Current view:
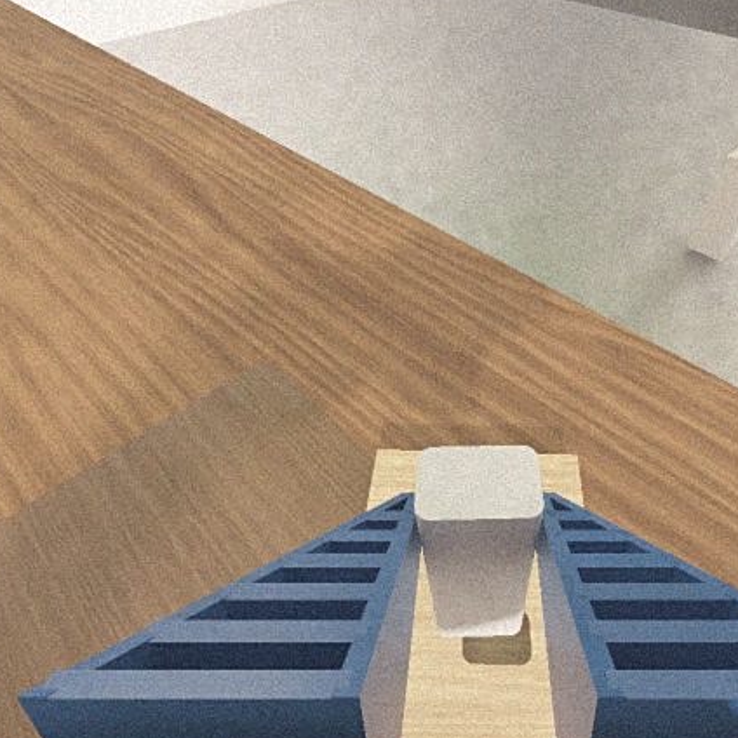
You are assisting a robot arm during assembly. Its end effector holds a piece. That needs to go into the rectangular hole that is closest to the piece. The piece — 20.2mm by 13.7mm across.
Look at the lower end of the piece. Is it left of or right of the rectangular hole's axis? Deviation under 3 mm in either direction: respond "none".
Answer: Left
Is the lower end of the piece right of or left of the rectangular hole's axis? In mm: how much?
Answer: Left, 7 mm
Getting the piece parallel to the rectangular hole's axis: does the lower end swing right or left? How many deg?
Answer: Left, 1°
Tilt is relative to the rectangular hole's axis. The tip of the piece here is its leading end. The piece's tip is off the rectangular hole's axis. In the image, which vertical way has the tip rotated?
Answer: Down
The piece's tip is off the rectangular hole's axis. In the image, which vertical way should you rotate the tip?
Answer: Up
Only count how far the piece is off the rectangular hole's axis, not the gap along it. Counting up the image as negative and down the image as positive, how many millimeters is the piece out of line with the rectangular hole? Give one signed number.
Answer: +1 mm
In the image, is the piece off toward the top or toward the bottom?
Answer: Bottom
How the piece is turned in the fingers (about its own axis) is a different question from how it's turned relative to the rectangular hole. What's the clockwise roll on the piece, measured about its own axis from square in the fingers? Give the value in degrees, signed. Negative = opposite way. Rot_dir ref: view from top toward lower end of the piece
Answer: -2
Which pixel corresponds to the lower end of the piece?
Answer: x=478, y=605
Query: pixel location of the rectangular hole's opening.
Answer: x=496, y=635
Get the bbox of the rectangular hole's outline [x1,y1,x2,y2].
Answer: [461, 607, 532, 665]
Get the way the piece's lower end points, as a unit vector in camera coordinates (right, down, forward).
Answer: [0.00, 0.72, 0.69]
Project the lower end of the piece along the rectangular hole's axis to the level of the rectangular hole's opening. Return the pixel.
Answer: x=476, y=640
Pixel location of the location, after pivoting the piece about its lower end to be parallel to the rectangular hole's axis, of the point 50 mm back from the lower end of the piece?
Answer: x=483, y=533
